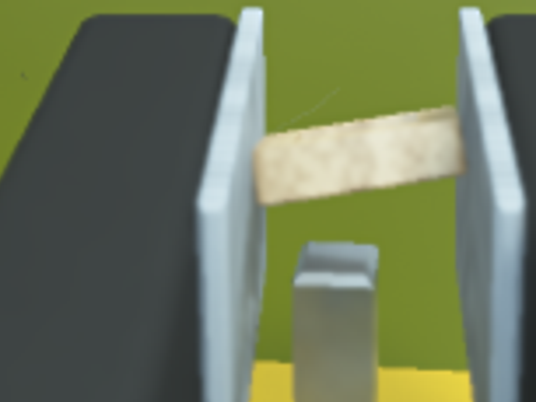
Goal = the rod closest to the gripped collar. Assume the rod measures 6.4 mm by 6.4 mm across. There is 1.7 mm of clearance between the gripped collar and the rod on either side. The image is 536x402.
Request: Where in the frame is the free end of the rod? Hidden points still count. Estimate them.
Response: [336, 258]
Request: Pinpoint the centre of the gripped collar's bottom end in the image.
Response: [365, 180]
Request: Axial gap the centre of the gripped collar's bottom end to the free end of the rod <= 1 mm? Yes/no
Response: no
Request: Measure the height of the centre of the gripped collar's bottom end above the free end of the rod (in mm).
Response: 6.9
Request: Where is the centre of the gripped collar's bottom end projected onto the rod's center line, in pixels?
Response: [336, 179]
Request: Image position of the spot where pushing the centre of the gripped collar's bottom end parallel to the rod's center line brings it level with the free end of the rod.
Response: [365, 259]
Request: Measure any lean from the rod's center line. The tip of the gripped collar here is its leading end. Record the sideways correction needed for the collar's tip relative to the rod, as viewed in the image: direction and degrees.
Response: Left, 8.9°
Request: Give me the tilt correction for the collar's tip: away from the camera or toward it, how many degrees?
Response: Away from the camera, 19.9°
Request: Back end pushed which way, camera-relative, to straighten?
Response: Toward the camera.
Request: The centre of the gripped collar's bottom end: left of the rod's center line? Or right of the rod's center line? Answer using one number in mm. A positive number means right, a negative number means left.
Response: 2.3
